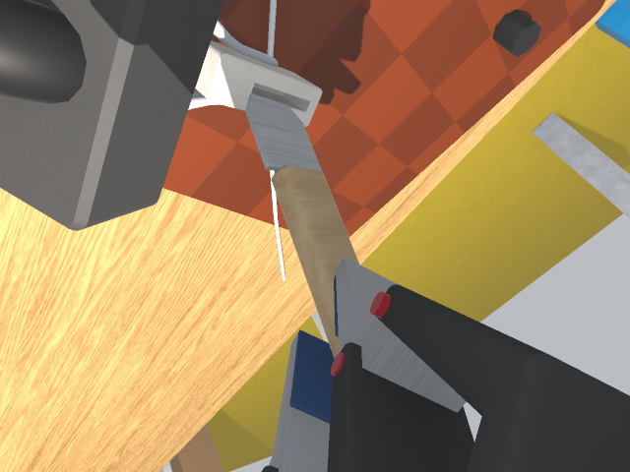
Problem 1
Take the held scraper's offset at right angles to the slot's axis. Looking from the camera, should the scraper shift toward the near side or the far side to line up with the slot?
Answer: Far side
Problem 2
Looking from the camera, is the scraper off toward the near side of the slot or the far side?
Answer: Near side
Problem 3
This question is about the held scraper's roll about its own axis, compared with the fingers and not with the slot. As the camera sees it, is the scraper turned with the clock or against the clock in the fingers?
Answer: against
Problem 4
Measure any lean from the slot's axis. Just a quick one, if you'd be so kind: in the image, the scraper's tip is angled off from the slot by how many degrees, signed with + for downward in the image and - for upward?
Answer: -27.9°
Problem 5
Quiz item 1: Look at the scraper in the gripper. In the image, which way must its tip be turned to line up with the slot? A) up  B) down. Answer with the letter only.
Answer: B
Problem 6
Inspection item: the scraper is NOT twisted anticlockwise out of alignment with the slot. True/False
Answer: True
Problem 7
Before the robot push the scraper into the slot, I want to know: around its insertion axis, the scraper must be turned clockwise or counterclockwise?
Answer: Counterclockwise
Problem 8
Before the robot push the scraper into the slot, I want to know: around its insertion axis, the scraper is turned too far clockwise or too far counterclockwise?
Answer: Too far clockwise
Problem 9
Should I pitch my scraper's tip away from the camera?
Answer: Yes.
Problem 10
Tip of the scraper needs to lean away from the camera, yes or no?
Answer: Yes
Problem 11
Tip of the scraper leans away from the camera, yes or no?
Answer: No
